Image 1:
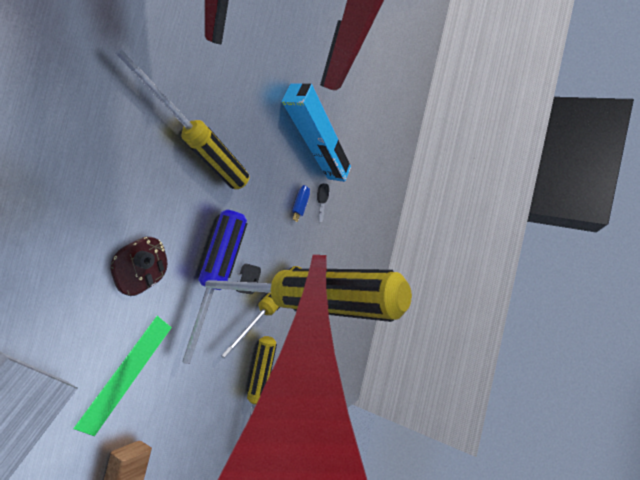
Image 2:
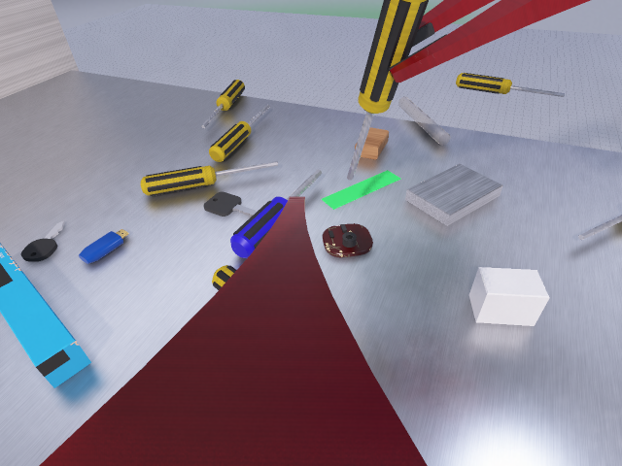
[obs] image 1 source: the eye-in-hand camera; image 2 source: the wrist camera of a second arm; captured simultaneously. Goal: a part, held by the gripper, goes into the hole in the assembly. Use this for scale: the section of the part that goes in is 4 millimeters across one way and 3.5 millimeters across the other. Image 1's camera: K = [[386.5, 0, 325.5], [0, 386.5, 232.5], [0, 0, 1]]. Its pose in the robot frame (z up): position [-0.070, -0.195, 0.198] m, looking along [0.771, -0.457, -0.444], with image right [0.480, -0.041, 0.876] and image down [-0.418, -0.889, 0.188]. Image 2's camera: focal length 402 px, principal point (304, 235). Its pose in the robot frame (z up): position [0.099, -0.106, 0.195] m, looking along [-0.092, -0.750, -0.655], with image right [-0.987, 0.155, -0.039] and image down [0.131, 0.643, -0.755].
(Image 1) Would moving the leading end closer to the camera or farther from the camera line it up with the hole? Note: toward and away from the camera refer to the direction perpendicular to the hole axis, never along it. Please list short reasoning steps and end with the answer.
Image 1: leading end at (208, 284), hole at (147, 260)
Image 2: leading end at (349, 178), hole at (349, 236)
Let g be the gap along the axis, d the offset away from image 1's camera, and s the offset downward in image 1
s ≈ 1.7 mm
In image 1 it looks 31.5 mm out along the axis: 0.65 g + 0.76 d = 31.5
In image 2 it looks -1.4 mm across the axis (right is positive): -0.87 d + 0.48 s = -1.4
Solving: g = 45.5 mm, d = 2.5 mm
Final answer: closer
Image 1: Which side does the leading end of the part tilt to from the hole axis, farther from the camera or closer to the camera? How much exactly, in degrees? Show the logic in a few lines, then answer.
If it were straight, the part would be seen about 49° from end-on
It's seen about 33° from end-on
Its tail end leans 49 - 33 = 16° closer to the camera, so its leading end points farther from the camera
Final answer: farther, 16°
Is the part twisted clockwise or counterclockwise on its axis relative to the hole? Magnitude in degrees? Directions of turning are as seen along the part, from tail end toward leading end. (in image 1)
Hard to tell from this view: somewhere between 24° clockwise and 17° counterclockwise. A closer look or another angle would help.
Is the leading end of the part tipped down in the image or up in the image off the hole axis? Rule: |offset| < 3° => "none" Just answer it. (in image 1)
down
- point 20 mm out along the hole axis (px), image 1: (172, 268)
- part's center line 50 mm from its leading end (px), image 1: (272, 288)
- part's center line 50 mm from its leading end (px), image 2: (370, 113)
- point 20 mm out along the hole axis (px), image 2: (350, 213)
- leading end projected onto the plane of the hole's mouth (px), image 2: (347, 233)
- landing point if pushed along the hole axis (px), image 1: (149, 264)
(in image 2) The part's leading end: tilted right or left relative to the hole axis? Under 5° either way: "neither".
left
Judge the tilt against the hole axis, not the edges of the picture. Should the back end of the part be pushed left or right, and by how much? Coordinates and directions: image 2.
Left, 10°
